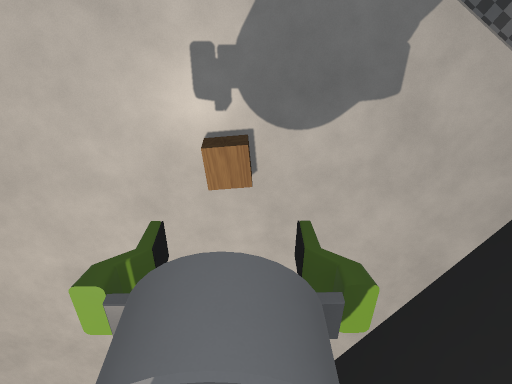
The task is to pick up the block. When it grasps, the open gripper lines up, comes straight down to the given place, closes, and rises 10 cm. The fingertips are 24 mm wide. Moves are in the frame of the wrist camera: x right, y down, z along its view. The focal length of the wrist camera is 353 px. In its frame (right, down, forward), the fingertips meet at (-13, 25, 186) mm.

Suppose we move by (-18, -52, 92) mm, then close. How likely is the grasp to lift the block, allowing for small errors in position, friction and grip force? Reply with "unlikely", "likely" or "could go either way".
unlikely

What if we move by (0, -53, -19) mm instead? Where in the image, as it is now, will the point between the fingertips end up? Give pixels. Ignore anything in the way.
(228, 132)

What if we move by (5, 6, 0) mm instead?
(240, 250)

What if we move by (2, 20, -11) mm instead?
(234, 282)

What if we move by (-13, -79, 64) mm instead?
(218, 114)
